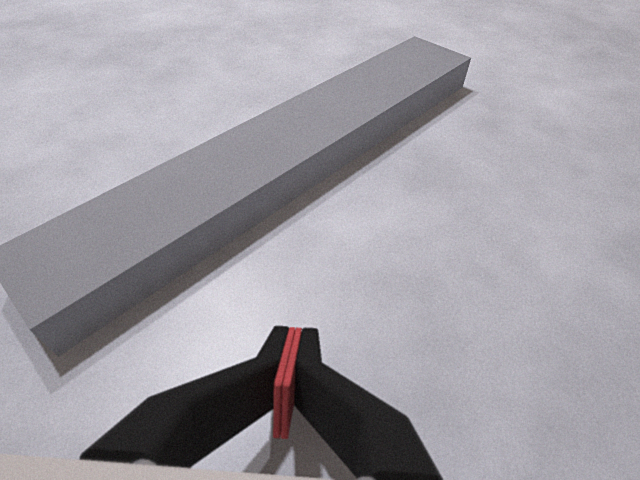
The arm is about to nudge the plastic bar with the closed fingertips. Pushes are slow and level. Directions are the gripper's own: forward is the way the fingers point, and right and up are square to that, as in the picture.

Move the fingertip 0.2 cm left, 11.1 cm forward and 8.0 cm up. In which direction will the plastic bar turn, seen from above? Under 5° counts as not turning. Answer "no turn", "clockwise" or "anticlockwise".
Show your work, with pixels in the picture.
The push goes from (295, 348) to (319, 107).
In the picture, it goes mostly up.
The center of mass is at (292, 146).
The push's line passes right of the center of mass.
Pushing up, right of the center of mass, turns it counterclockwise.
Answer: anticlockwise
